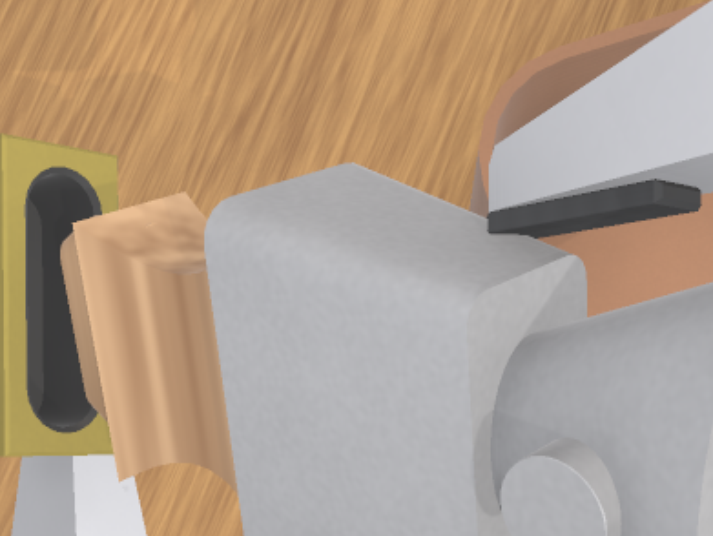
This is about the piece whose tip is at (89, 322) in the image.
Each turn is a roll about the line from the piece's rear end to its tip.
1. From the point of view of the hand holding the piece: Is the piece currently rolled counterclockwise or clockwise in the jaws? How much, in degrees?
Counterclockwise, 20°
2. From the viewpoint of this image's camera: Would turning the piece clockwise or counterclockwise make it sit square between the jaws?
Clockwise
